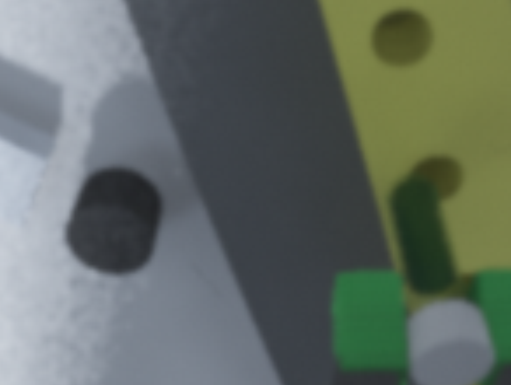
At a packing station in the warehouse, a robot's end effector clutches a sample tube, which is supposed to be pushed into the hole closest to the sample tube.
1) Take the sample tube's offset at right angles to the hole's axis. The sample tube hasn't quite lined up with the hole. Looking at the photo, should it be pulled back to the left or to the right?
It should be pulled back to the right.

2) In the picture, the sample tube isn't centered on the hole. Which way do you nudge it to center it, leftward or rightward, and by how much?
Rightward, 5.0 mm

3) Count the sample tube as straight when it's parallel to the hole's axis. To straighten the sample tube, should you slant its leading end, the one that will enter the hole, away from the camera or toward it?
away
